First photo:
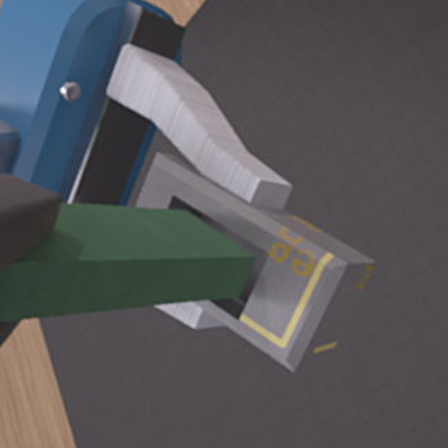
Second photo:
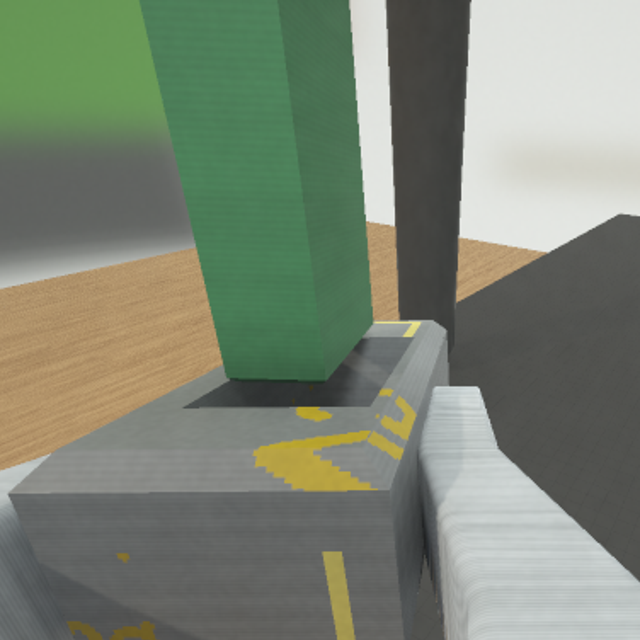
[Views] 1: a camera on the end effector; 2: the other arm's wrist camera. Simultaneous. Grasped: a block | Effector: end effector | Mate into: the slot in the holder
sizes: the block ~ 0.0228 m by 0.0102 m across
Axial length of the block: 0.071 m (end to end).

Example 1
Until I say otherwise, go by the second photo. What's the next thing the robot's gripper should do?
Tilt the block's back end 5° away from the camera, pivoting on its leading end. Move the block 3 mm towards the camera. Then push it straight in.
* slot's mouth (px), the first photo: [205, 256]
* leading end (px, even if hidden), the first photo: [213, 252]
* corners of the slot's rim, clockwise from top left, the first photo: [172, 194], [269, 253], [238, 321], [146, 258]
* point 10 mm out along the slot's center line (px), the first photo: [178, 256]
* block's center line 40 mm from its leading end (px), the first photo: [69, 254]
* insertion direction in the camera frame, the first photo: [0.47, -0.02, 0.88]
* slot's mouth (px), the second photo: [327, 363]
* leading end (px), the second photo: [313, 350]
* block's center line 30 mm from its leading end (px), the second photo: [273, 52]
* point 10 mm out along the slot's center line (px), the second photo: [315, 278]
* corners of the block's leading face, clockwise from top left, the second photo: [236, 381], [307, 326], [368, 328], [322, 384]
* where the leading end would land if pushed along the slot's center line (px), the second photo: [315, 358]
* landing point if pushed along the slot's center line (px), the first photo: [216, 252]
